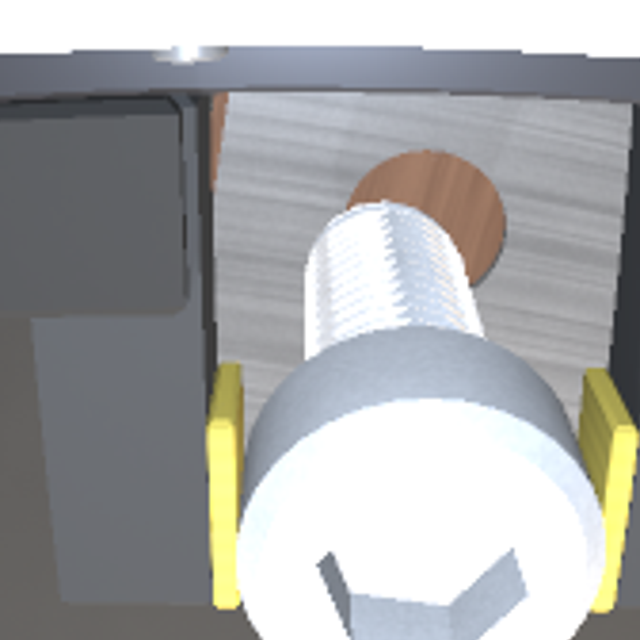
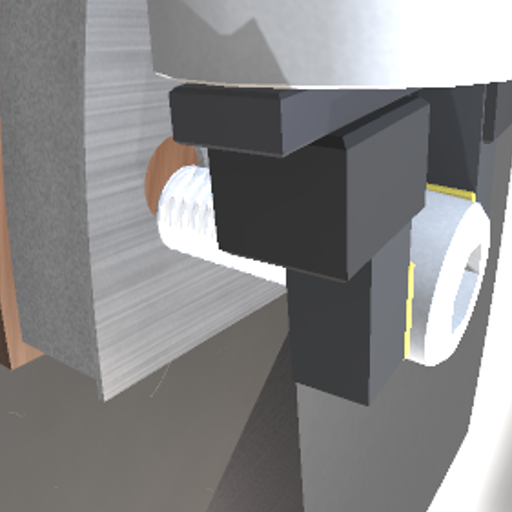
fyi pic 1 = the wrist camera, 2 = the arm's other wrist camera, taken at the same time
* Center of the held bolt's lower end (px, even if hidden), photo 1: [383, 273]
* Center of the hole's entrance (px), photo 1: [425, 229]
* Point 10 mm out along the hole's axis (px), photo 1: [431, 254]
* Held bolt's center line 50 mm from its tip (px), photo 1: [411, 479]
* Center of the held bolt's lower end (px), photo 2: [183, 207]
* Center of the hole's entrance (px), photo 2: [176, 178]
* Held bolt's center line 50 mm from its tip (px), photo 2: [388, 264]
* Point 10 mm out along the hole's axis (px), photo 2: [209, 185]
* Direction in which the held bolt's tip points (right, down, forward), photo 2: [-0.89, -0.30, 0.36]
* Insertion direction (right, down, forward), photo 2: [-0.89, -0.27, 0.38]
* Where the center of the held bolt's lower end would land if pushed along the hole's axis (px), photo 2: [162, 202]
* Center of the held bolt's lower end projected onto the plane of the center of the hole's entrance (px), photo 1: [380, 256]
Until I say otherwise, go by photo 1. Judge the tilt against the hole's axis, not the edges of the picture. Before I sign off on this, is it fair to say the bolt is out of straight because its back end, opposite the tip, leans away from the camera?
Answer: Yes
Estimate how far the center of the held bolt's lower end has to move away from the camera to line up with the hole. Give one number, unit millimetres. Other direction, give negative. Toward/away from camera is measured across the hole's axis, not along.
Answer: -2
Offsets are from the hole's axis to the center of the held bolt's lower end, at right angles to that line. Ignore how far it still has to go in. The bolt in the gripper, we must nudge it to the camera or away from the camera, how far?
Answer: To the camera, 2 mm.
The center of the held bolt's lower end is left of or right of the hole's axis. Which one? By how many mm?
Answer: Left, 6 mm
